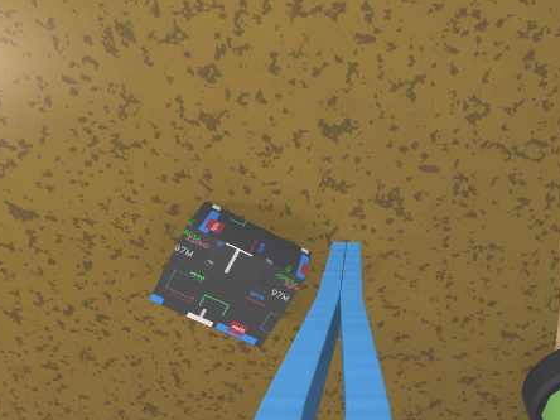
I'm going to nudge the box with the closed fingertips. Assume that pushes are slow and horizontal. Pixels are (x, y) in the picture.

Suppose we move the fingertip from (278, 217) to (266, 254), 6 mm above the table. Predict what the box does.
It slides, and turns clockwise by about 10° (seen from above).
